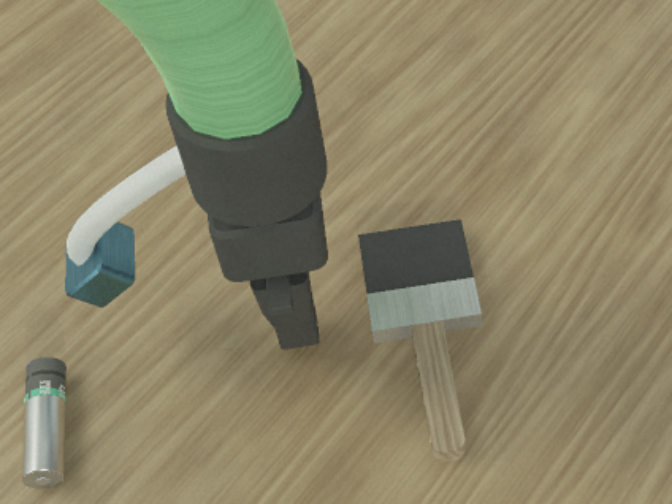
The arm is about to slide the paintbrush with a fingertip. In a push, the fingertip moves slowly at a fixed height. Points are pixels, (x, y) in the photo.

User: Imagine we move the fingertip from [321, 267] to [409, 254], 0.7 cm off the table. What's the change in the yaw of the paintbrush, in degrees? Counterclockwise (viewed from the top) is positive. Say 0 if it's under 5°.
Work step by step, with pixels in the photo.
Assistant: In the photo, it goes mostly right.
The center of mass is at [424, 312].
The push's line passes above the center of mass.
Pushing right, above the center of mass, turns it clockwise.
Answer: -22
